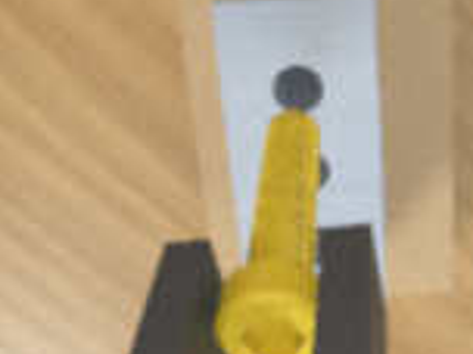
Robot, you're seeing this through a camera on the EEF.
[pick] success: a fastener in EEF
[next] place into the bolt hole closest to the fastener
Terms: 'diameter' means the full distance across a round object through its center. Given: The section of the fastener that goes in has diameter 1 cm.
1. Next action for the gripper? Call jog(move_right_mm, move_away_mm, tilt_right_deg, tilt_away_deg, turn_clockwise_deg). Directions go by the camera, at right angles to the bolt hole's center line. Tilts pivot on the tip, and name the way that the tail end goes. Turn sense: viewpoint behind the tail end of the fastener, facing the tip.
jog(-0.9, 1.9, -3, -7, 0)
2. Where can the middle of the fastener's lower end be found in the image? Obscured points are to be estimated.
(293, 132)
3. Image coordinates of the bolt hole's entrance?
(297, 89)
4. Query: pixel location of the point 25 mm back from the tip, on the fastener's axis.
(284, 219)
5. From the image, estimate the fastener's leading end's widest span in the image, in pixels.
54 px
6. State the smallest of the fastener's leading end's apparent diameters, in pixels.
45 px
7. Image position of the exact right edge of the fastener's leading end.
(319, 137)
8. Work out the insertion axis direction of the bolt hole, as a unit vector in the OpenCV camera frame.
[0.03, -0.39, 0.92]
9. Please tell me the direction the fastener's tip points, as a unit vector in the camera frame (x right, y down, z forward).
[0.00, -0.50, 0.87]
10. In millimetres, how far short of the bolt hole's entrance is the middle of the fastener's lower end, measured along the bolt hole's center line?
24.1 mm
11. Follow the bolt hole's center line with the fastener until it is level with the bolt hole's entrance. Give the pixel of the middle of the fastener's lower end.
(304, 82)
